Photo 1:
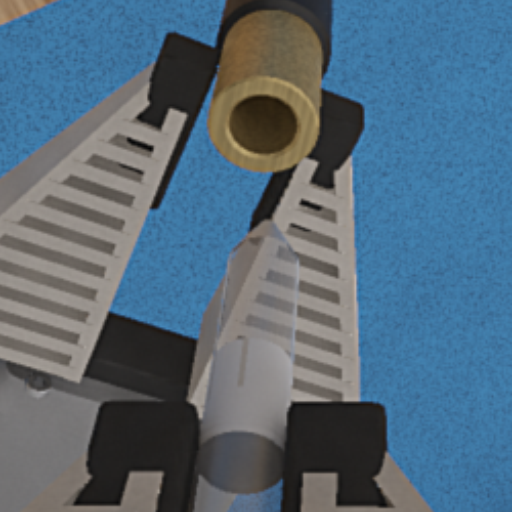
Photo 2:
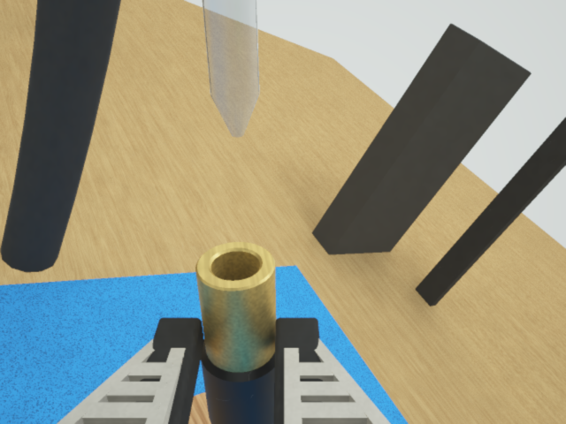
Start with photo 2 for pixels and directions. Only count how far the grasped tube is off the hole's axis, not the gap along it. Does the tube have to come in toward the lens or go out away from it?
in

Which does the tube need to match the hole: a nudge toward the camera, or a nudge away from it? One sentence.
It needs a nudge toward the camera.

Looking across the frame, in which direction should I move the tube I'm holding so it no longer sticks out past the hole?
To the left.
